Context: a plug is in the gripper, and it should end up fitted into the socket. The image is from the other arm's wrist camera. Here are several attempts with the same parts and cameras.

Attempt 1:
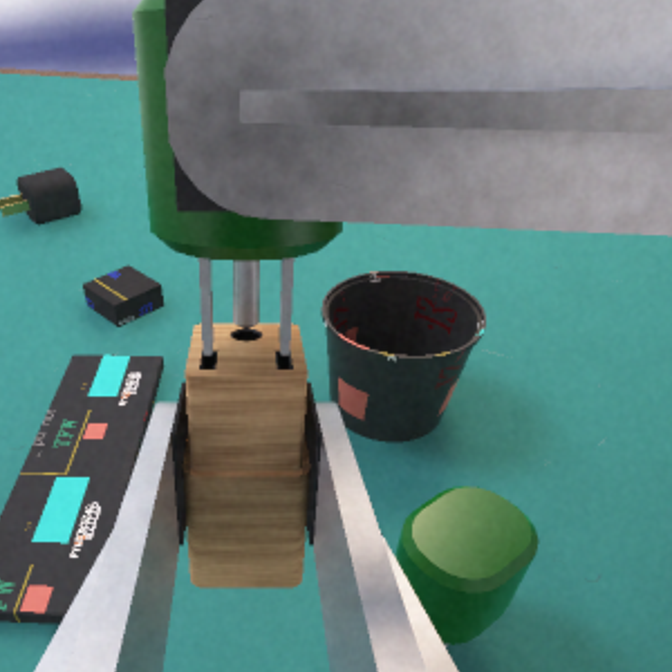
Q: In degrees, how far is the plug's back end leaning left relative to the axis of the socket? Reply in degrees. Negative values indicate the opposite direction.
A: 0

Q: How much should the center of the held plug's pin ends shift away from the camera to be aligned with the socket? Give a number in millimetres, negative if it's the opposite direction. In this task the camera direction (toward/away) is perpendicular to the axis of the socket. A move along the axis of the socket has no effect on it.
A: 0.0

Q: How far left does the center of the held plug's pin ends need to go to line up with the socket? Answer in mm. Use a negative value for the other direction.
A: 0.0

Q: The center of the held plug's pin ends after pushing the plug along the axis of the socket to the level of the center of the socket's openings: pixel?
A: (246, 347)

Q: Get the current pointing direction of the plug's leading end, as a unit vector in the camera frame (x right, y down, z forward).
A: [0.00, 0.84, 0.54]

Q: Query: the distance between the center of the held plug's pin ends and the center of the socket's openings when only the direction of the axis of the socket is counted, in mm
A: 2.1 mm

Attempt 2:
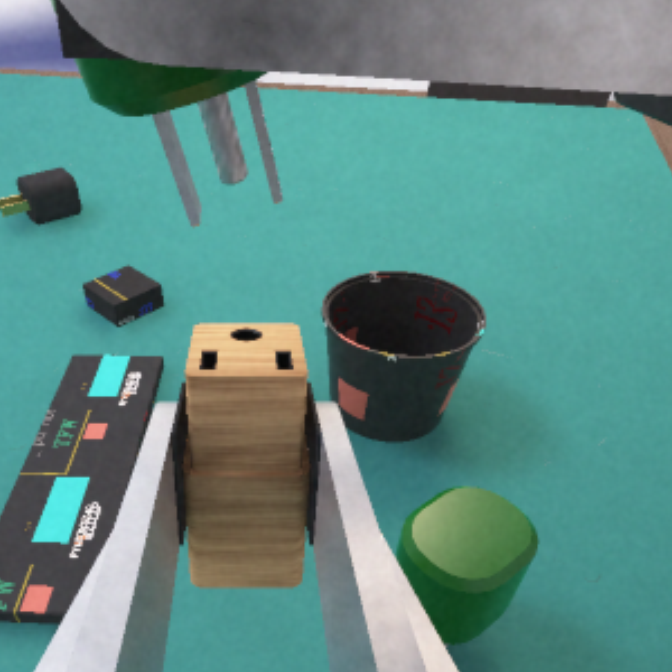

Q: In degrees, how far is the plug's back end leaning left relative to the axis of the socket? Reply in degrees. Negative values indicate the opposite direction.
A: 15

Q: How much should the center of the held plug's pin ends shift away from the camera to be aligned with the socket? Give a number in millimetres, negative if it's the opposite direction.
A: -3.1

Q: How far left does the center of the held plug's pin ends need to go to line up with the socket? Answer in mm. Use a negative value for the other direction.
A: -1.6

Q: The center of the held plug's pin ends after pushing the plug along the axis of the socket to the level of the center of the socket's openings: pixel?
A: (237, 340)

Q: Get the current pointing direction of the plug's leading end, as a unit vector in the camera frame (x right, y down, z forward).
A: [0.26, 0.69, 0.67]

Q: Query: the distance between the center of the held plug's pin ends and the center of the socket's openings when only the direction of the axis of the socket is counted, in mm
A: 25.0 mm
